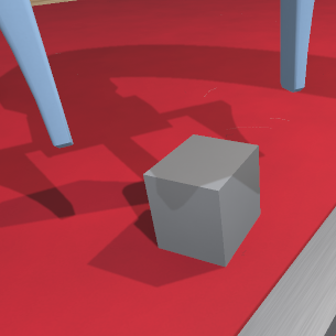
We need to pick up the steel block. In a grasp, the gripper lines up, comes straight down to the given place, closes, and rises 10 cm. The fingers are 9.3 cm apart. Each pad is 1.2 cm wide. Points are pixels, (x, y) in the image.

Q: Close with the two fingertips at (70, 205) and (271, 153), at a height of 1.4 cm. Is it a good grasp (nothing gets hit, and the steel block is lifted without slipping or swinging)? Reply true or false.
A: false
